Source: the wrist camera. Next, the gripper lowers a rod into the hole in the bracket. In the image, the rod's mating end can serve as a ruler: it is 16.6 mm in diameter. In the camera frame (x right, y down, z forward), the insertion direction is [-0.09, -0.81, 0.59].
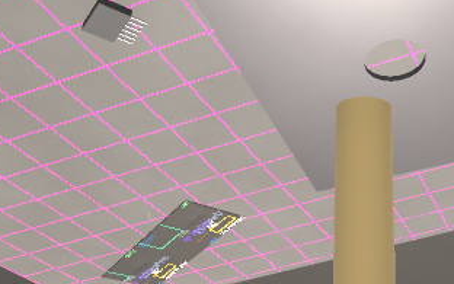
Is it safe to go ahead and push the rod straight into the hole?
No. Swing the rod's tail end 7 deg right and 13 deg closer to the camera, pivoting on its leading end. Shift the rod 11.5 mm right and 5.7 mm farther from the camera. Then push it straight in.
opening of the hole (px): (395, 61)
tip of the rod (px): (363, 108)
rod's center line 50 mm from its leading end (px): (364, 280)
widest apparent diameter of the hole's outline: 62 px
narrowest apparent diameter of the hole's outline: 41 px
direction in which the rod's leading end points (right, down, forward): [0.00, -0.93, 0.38]
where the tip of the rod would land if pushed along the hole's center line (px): (357, 54)
